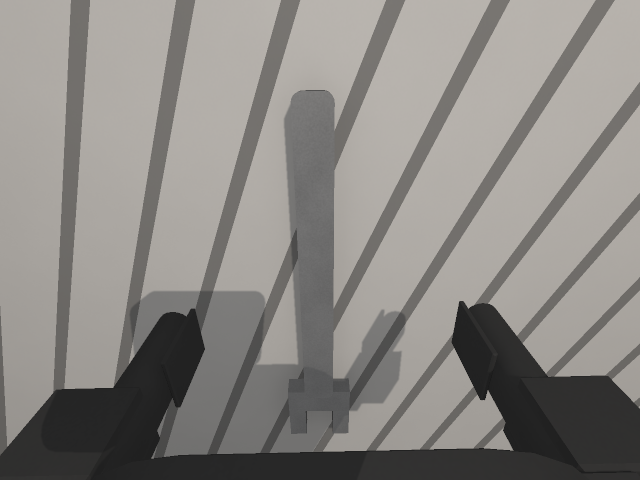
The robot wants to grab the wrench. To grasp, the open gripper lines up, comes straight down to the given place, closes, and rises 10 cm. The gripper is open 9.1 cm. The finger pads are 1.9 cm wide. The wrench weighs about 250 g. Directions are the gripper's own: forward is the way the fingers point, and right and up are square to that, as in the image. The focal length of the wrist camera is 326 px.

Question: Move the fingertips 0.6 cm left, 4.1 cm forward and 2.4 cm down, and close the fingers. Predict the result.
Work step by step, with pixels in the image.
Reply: Open fingertips: (224, 311) and (405, 306)
Their height above the table: 0.4 cm
Way in: clear.
The fingers overlap it by 0.5 cm from their tips.
Width at the pads: 1.5 cm
Once gripped, the pads press on it head-on.
Weight: about 250 g
Center of mass: (317, 316), 0.5 cm horizontally from the middle of where it's gripped
The pads can hold that.
Answer: It's held firmly, and lifts cleanly.
